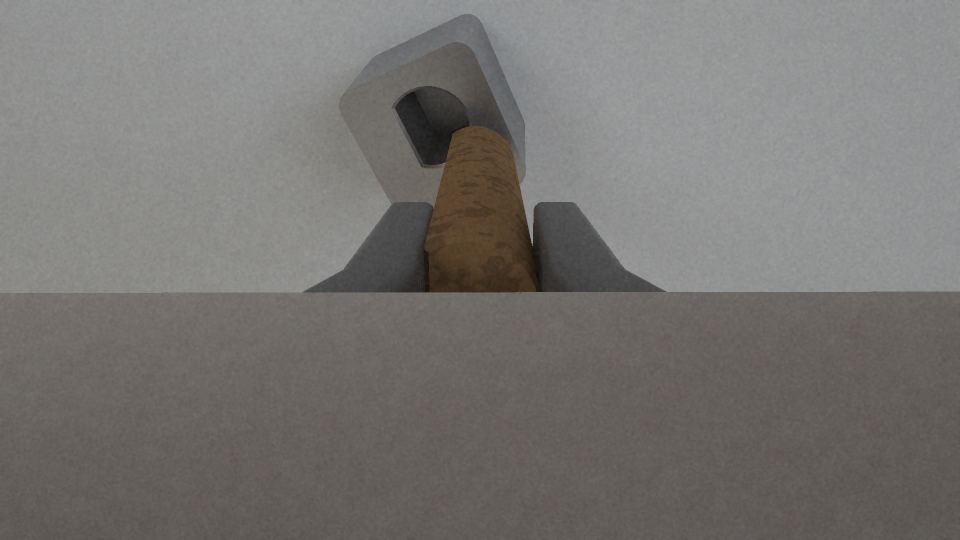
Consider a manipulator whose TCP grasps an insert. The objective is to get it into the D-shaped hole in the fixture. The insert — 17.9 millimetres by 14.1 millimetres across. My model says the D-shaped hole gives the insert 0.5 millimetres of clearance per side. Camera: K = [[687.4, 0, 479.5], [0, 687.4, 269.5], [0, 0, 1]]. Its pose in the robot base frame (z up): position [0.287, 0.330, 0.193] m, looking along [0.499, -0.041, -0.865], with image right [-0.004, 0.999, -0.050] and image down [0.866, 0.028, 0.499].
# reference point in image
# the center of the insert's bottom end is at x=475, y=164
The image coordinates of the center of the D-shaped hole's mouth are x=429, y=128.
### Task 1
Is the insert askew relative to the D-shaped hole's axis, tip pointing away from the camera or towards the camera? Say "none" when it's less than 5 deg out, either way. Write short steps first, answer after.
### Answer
If it were straight, the insert would be seen about 21° from end-on
It's seen about 12° from end-on
Its rear end leans 21 - 12 = 9° towards the camera, so its tip points away from the camera
=> Away
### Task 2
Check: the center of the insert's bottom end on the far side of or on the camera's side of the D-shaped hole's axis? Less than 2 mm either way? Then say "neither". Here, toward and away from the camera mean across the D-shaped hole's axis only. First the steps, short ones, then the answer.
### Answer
Tip at x=475, y=164, D-shaped hole at x=429, y=128
Gap along the axis ≈ 8.3 mm
Pushed straight in, it lands at x=477, y=152
Its miss has a component of 10.9 px away from the camera
Scale that way ≈ 3.99 px/mm
Offset = 10.9 / 3.99 = 2.7 mm
=> Far side
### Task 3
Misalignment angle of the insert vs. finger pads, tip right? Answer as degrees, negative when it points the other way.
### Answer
0
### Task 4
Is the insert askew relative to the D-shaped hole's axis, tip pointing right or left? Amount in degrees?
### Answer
0 deg
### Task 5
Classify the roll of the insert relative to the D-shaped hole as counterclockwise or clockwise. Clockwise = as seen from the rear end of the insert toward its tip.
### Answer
Clockwise
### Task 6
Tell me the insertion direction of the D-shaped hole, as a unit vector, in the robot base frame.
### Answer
[0.00, 0.00, -1.00]
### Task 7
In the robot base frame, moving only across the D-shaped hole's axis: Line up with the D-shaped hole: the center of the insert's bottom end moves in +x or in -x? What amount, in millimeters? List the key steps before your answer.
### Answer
Move right ≈ -12.4 mm, along [0.24, 0.97, 0.00]
Move away from the camera ≈ -2.7 mm, along [0.97, -0.24, 0.00]
x: -12.4 × 0.24 + -2.7 × 0.97 = -5.6 mm
=> -x, 5.6 mm
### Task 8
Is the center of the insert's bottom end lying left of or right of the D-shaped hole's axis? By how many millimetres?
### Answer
Right, 12.4 mm
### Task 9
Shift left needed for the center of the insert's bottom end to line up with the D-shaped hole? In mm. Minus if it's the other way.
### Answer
12.4
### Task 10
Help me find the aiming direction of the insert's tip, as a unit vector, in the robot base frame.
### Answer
[0.16, -0.04, -0.99]
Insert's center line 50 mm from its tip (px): x=472, y=229
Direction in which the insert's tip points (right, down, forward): [0.00, -0.35, 0.94]
